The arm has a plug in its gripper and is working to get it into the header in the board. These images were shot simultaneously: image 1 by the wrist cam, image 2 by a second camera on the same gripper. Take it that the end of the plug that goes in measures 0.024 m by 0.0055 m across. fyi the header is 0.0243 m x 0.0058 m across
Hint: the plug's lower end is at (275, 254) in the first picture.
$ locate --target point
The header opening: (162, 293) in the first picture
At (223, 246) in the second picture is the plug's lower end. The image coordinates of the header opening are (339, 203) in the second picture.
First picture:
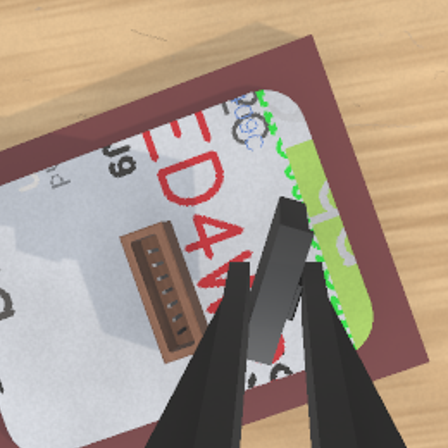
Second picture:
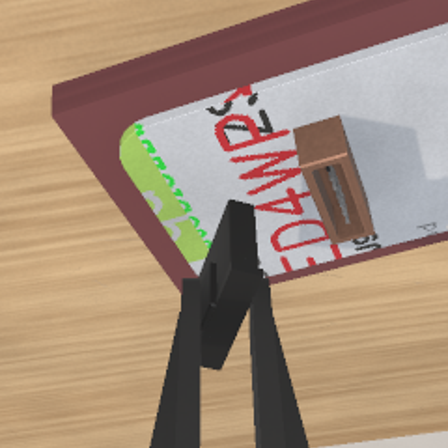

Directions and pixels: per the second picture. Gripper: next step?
Tilt the plug's rear end 16° further from the camera, pivoting on its leading end. Turn it 37° anticlockwise, as seen from its rear end. Move the plug 24.5 mm to the right and 4.3 mm nearer to the camera. Then push it straight in.
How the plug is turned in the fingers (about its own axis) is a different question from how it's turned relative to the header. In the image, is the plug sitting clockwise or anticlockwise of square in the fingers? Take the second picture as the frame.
clockwise
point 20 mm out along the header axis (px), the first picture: (139, 304)
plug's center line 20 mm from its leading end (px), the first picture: (275, 291)
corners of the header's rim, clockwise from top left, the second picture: (311, 170), (340, 162), (365, 232), (338, 239)
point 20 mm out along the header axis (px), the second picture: (355, 285)
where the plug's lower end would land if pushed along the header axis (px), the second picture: (222, 234)
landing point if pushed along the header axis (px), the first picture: (276, 254)
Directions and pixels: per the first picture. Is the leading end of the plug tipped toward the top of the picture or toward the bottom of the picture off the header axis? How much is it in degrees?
up, 15°
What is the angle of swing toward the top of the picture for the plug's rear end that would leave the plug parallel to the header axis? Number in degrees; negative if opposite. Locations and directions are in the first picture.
+15
